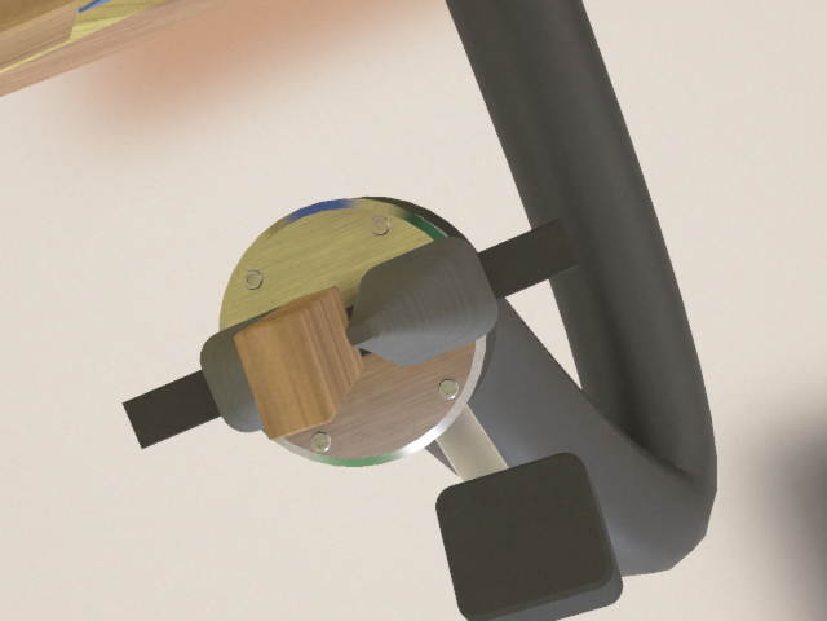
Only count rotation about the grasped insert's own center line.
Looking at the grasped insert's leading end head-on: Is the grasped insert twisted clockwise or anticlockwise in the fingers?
Clockwise
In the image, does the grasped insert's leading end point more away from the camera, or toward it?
Toward
